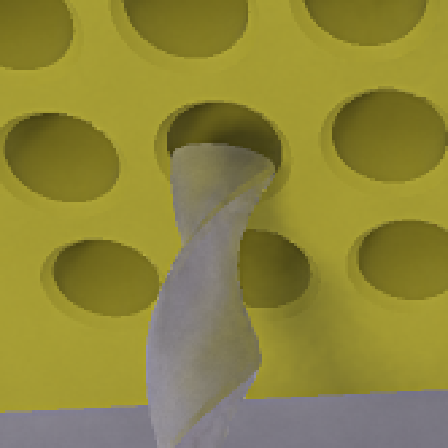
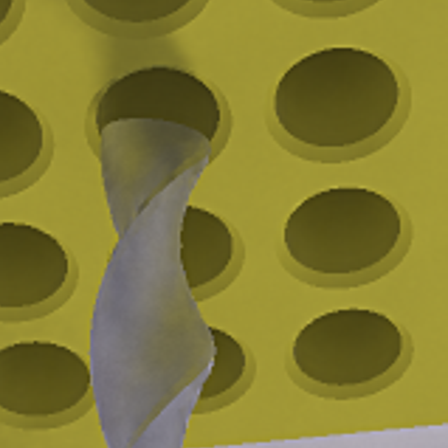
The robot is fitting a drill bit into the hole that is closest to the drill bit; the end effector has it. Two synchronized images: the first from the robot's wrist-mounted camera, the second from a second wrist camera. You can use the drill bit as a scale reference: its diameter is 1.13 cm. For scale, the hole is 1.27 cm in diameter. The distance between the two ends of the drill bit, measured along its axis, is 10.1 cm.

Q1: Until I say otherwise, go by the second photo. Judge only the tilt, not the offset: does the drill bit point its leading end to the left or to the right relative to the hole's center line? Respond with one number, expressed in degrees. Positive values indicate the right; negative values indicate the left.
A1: 3

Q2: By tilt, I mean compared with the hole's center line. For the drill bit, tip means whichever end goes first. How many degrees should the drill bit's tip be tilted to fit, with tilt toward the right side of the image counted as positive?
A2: -3°
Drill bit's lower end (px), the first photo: [223, 162]
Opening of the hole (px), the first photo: [223, 155]
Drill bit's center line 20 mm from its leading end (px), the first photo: [210, 292]
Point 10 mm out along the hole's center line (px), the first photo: [212, 217]
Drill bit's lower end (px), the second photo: [156, 139]
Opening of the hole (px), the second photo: [158, 125]
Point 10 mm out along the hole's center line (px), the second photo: [162, 188]
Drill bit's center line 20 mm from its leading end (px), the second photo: [153, 273]
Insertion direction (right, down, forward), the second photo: [-0.04, -0.69, 0.73]
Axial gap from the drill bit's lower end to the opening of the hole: 1.7 mm
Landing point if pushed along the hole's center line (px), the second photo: [155, 128]
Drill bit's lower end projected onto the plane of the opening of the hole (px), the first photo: [225, 152]
